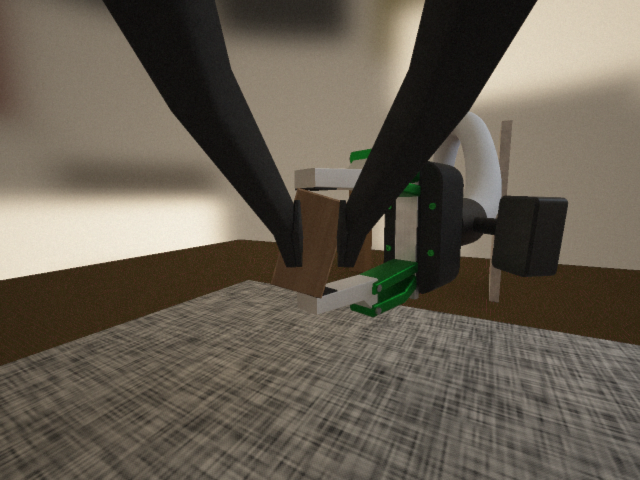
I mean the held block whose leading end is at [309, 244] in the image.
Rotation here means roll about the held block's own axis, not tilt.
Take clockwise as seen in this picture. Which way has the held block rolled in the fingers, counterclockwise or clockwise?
clockwise
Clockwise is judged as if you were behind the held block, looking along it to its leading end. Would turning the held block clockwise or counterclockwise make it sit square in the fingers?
clockwise
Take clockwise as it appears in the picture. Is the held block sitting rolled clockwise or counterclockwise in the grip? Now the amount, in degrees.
clockwise, 17°
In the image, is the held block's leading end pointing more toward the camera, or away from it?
toward
